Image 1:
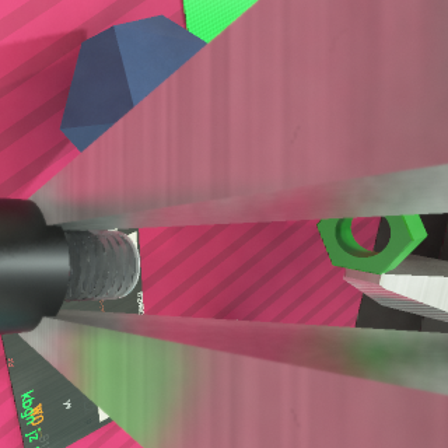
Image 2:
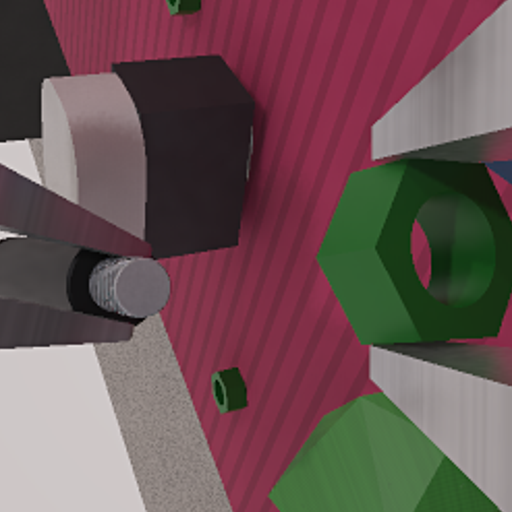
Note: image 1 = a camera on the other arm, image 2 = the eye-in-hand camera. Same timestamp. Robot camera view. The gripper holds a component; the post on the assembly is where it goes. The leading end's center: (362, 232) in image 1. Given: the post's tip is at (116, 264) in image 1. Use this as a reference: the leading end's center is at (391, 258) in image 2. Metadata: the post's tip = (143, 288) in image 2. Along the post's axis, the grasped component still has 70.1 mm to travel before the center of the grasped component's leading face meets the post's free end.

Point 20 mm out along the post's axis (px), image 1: (206, 263)
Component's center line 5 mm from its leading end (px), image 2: (427, 253)
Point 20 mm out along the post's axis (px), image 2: (187, 294)
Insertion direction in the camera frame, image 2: [-0.47, -0.02, 0.88]
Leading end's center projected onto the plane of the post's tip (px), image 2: (154, 251)
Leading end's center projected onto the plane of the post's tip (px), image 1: (114, 222)
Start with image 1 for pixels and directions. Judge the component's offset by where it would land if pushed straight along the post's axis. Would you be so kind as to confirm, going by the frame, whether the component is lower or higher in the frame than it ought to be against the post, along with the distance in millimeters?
Higher, 6.1 mm
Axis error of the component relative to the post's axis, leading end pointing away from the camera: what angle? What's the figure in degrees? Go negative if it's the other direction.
-6.8
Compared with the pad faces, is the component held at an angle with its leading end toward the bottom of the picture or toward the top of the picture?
Down
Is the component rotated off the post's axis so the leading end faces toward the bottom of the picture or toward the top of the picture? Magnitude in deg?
Down, 8.2 degrees
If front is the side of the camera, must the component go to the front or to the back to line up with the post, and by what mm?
To the front, 0.7 mm.
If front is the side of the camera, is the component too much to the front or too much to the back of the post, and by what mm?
Too much to the back, 0.7 mm.
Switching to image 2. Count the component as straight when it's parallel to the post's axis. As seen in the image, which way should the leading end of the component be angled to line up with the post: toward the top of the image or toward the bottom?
top
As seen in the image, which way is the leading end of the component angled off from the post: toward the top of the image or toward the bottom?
bottom
